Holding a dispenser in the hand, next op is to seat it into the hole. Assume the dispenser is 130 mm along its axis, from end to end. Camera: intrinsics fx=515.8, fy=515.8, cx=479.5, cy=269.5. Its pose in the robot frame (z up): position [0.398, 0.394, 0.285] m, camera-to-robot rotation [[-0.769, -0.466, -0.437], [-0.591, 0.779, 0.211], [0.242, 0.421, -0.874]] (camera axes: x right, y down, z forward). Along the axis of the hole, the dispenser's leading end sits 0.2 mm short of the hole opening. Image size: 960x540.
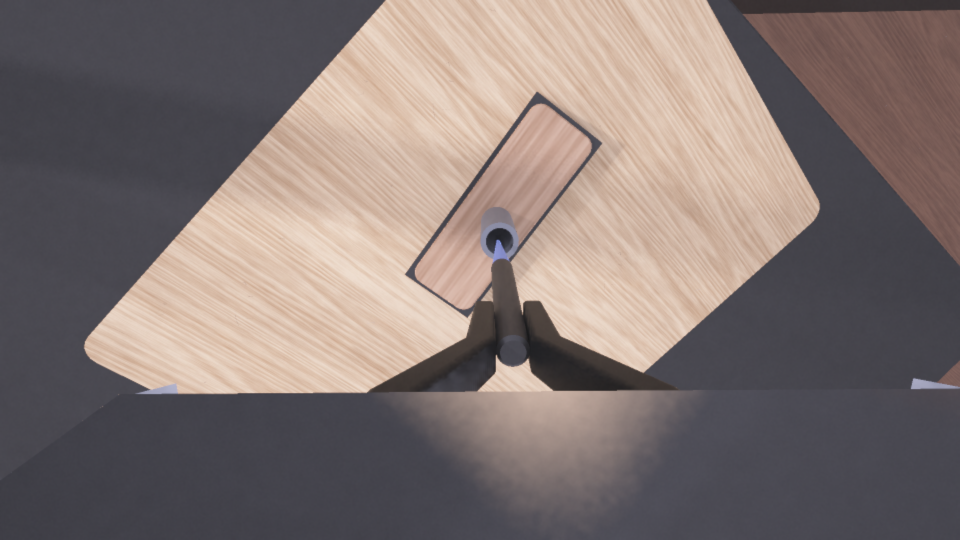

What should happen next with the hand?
It's lined up and straight, so slide it straight in.
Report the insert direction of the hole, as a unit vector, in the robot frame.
[-0.31, 0.00, -0.95]
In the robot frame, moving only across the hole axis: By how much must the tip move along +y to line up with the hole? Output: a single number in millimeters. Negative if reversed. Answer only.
-0.4
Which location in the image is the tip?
(498, 241)
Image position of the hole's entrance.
(499, 241)
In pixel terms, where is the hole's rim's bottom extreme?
(499, 255)
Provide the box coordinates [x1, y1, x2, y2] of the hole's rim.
[485, 227, 513, 255]
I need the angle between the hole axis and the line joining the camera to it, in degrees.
12°
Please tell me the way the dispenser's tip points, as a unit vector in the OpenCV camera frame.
[0.01, -0.26, 0.97]
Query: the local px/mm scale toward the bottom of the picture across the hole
2.0
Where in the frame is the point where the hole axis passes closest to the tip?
(499, 241)
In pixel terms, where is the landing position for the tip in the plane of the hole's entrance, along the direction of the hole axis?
(498, 241)
